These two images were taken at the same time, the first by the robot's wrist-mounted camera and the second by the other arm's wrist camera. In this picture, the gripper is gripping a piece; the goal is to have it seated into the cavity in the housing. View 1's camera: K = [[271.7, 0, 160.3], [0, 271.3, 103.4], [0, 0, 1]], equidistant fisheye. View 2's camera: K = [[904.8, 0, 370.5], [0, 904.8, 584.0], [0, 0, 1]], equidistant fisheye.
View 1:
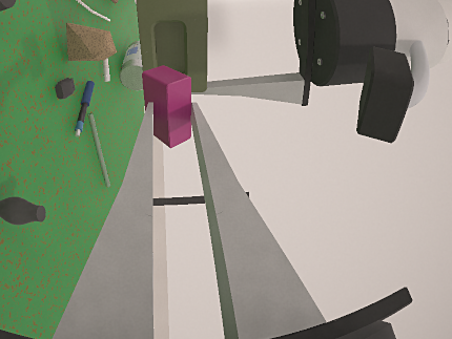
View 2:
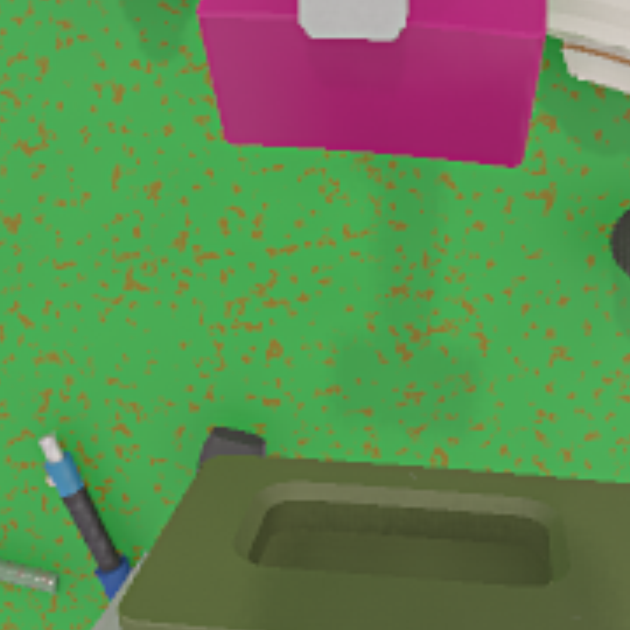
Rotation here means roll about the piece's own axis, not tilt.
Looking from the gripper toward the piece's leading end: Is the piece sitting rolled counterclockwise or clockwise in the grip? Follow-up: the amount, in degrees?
counterclockwise, 5°
